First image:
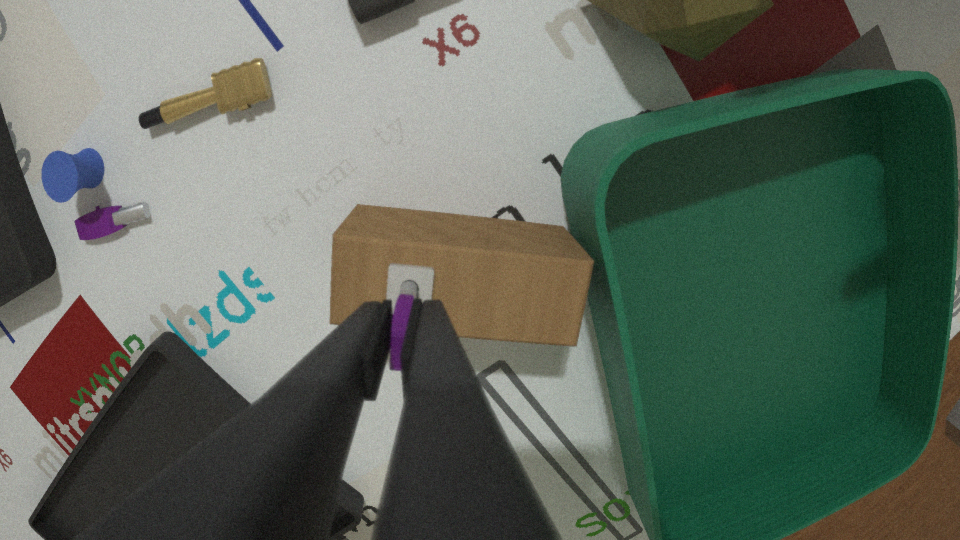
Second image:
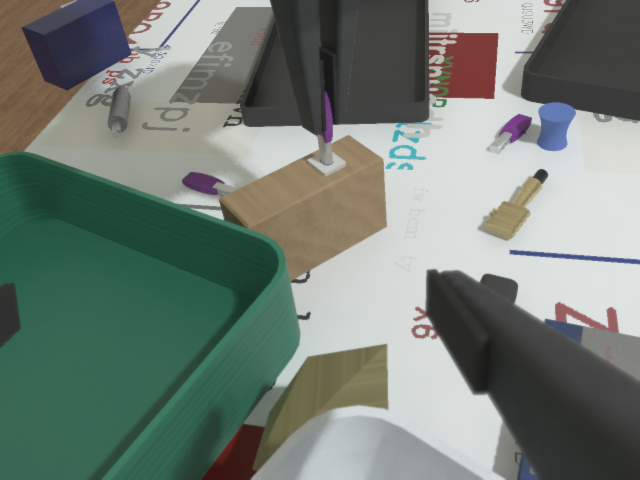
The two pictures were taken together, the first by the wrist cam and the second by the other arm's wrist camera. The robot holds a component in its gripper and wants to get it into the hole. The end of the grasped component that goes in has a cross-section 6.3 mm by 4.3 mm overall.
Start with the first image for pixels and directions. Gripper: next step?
It's lined up and straight, so push it straight in.
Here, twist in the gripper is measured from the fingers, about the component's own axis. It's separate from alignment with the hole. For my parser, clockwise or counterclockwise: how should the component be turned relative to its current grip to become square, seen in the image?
counterclockwise
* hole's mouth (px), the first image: [409, 292]
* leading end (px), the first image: [408, 292]
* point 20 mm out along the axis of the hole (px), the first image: [403, 324]
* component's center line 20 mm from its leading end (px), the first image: [402, 324]
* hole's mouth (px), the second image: [326, 161]
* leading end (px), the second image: [326, 160]
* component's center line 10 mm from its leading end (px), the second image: [324, 141]
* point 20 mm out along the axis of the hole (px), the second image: [321, 120]
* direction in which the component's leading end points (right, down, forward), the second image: [0.11, 0.73, 0.68]
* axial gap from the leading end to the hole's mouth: 0.2 mm
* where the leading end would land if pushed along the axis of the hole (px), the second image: [326, 161]
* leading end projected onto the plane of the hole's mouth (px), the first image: [408, 292]
